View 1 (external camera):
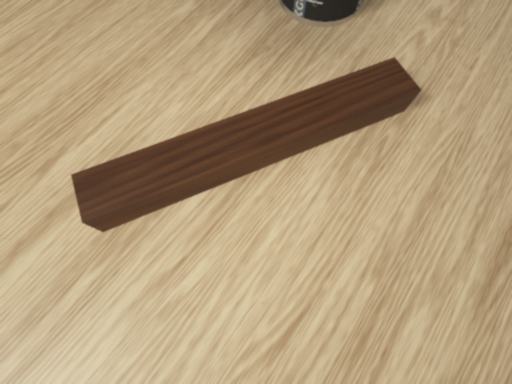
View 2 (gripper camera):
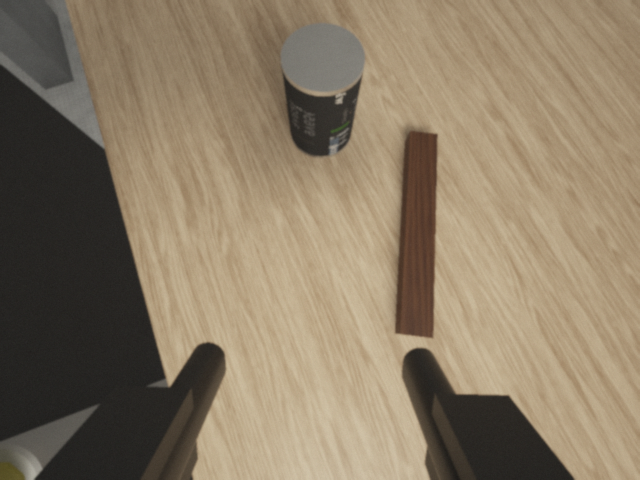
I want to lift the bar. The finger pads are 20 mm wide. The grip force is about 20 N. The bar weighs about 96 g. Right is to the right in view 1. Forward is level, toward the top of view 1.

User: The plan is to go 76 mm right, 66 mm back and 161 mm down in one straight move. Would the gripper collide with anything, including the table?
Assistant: No
